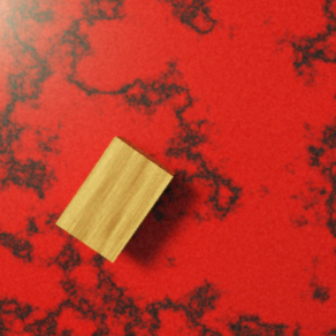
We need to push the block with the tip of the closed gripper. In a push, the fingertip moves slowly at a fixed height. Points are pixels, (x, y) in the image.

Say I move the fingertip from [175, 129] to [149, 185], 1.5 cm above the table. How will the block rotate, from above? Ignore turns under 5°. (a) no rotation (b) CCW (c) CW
c
